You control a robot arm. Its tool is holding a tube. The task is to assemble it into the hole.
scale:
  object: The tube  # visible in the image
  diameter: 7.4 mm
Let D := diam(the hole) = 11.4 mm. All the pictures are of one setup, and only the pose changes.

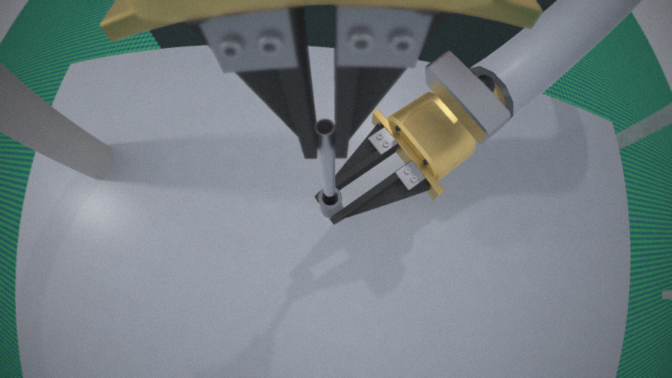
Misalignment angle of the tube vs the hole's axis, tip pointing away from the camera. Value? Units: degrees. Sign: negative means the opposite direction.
0
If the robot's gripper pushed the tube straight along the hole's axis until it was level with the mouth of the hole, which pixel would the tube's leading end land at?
(330, 197)
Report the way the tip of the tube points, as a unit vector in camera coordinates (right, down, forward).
[0.00, 0.30, 0.96]

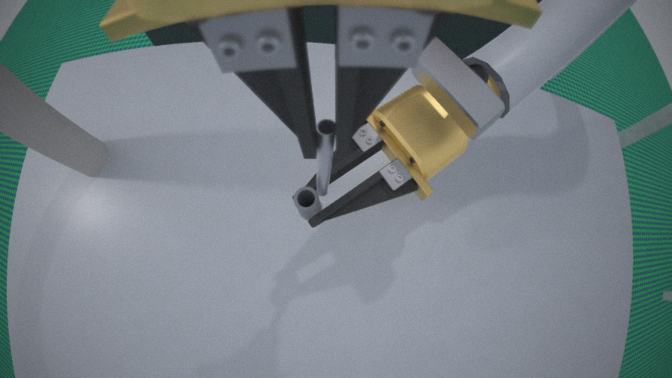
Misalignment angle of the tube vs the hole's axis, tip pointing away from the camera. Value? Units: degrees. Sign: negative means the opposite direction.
1
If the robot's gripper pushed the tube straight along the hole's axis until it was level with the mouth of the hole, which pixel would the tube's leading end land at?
(322, 190)
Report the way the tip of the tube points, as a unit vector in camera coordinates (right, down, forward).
[-0.06, 0.29, 0.95]

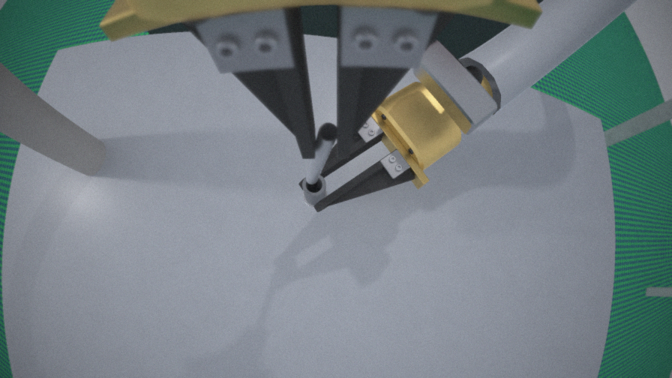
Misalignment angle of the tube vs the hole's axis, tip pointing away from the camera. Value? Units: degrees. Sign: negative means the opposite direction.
6
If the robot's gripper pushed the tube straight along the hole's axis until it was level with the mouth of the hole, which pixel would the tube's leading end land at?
(312, 184)
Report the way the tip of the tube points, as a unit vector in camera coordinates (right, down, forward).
[-0.16, 0.17, 0.97]

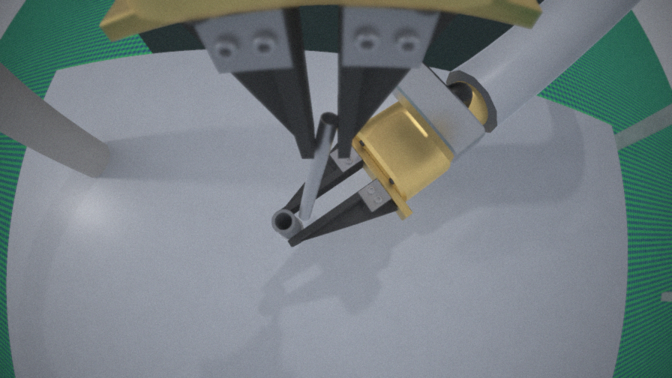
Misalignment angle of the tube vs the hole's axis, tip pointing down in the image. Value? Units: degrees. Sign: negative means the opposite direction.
15
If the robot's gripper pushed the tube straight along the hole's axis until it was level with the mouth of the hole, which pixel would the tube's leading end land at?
(305, 218)
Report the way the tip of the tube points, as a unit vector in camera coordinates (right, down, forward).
[-0.21, 0.52, 0.83]

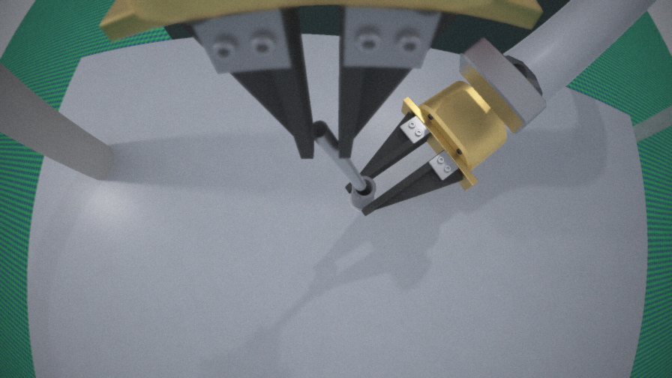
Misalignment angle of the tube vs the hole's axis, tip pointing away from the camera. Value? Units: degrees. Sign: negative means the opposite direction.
4
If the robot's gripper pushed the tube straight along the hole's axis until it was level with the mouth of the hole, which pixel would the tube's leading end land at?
(359, 188)
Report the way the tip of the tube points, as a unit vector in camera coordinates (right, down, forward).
[0.27, 0.24, 0.93]

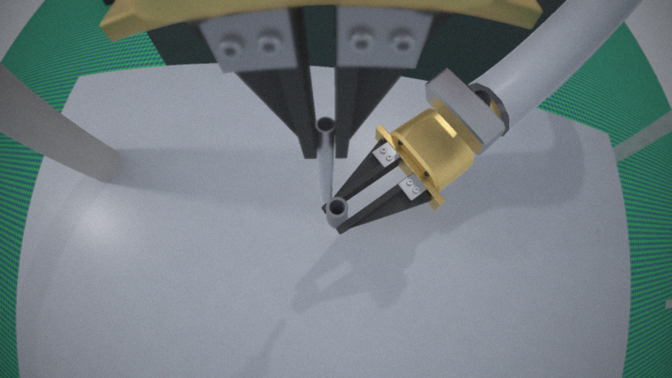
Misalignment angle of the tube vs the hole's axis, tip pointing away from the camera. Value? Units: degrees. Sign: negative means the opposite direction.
0
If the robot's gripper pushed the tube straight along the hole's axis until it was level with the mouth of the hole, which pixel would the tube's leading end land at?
(327, 210)
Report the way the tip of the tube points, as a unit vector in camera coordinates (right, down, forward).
[-0.03, 0.36, 0.93]

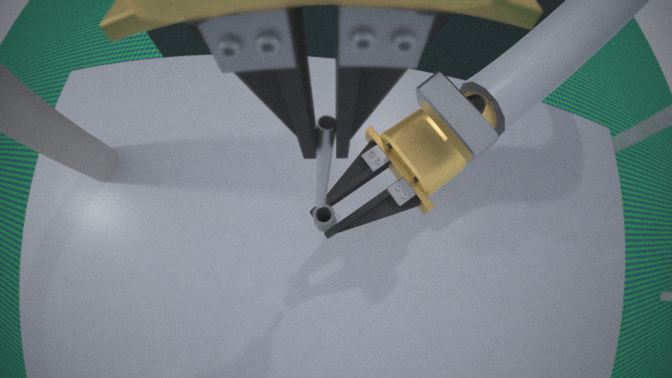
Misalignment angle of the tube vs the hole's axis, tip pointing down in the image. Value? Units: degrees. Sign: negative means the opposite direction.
7
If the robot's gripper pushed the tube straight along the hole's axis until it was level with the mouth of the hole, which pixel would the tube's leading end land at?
(322, 212)
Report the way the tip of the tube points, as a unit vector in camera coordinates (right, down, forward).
[-0.08, 0.40, 0.91]

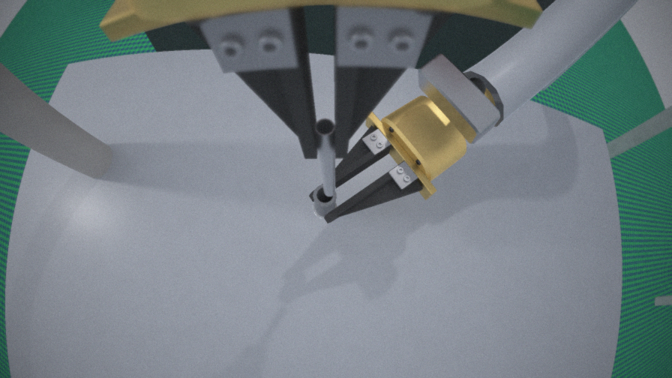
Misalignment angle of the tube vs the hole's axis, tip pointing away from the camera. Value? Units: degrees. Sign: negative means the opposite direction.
2
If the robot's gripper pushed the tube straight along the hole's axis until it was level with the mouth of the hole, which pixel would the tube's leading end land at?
(329, 199)
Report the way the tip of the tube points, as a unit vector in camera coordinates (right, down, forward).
[0.00, 0.30, 0.96]
